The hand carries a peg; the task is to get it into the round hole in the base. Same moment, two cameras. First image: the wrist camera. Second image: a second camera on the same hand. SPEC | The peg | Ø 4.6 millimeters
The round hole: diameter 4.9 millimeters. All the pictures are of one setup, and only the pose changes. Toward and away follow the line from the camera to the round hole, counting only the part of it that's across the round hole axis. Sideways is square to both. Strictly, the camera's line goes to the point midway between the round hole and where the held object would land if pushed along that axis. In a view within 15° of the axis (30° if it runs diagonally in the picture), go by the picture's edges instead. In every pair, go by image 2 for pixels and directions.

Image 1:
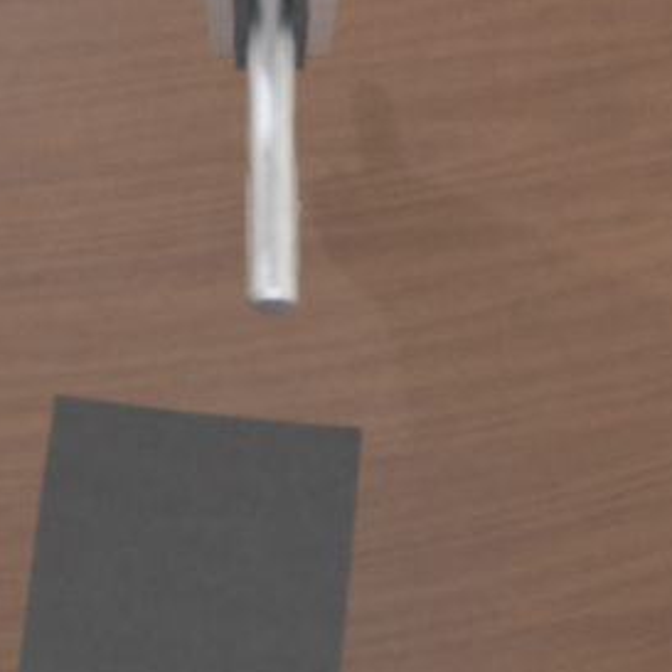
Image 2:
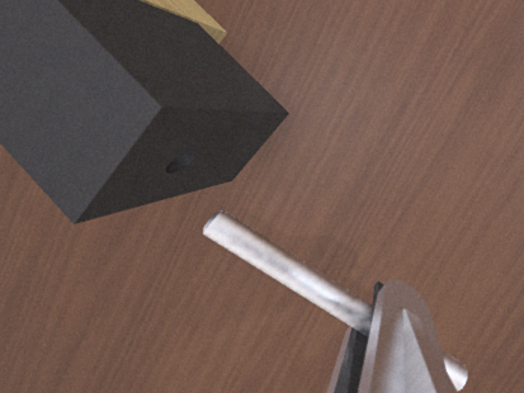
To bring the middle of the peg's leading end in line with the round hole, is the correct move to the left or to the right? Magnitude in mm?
right, 2.6 mm
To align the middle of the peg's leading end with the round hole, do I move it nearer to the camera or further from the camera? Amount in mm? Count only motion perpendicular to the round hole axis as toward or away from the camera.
nearer, 1.1 mm

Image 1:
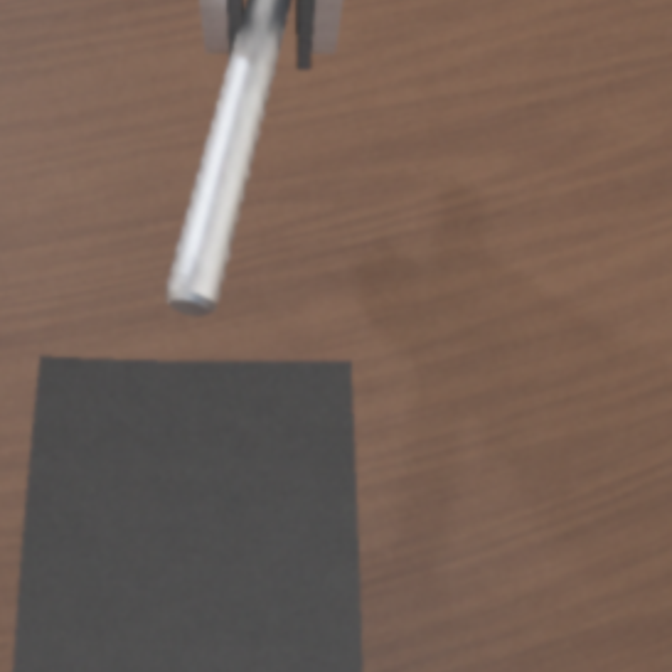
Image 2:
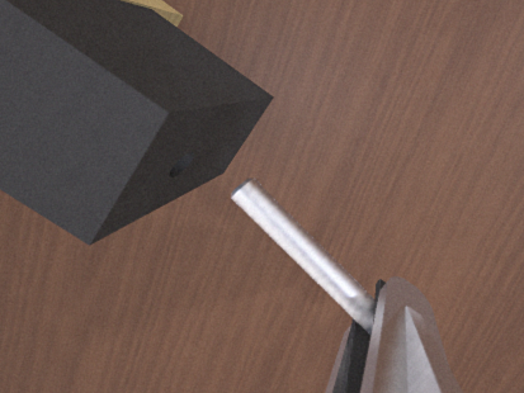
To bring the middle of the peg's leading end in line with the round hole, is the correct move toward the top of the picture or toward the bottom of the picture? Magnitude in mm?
down, 2.4 mm

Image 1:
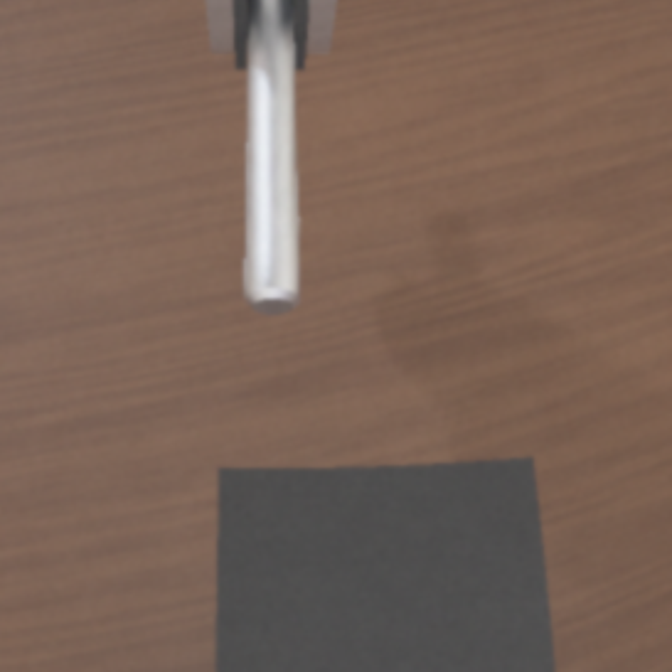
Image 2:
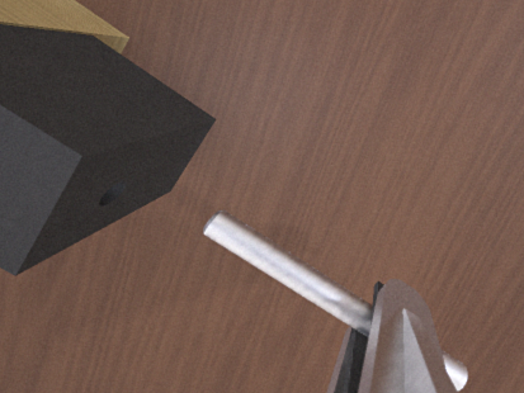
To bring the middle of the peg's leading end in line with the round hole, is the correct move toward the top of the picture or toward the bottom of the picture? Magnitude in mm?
down, 4.3 mm
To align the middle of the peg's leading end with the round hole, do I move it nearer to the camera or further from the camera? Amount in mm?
further, 7.2 mm
